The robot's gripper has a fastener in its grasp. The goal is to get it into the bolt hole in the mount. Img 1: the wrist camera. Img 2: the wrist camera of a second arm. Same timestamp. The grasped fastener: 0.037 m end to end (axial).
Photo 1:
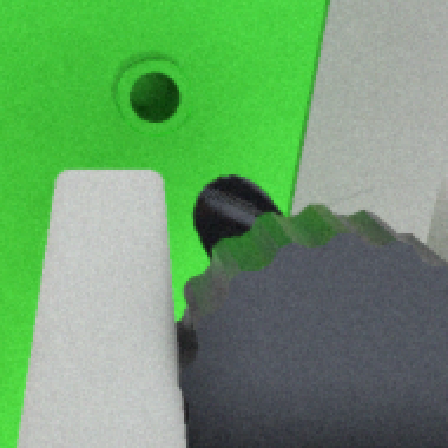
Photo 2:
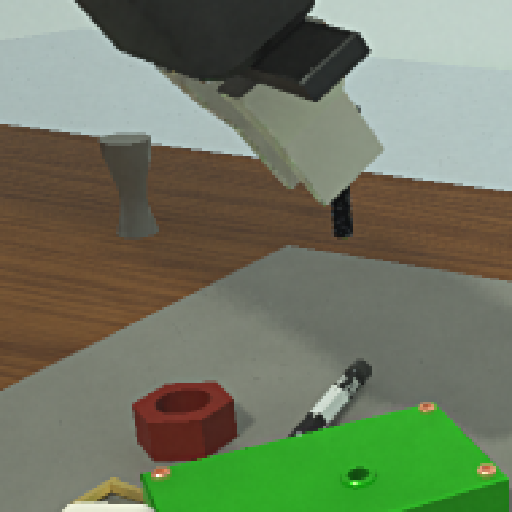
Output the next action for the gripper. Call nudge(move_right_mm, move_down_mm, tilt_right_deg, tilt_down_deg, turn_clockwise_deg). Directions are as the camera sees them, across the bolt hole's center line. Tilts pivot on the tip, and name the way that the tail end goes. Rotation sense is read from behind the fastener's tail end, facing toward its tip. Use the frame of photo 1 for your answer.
nudge(-0.1, 0.0, 0, -1, 0)
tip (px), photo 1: x=232, y=214
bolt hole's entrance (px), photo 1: x=155, y=97
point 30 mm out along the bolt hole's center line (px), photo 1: x=172, y=125
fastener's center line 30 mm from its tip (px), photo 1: x=316, y=350
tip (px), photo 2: x=343, y=235
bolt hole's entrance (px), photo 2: x=358, y=473
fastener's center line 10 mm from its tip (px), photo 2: x=340, y=202
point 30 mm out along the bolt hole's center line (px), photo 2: x=353, y=390
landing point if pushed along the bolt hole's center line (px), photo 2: x=358, y=474
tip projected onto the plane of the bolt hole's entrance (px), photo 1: x=156, y=97
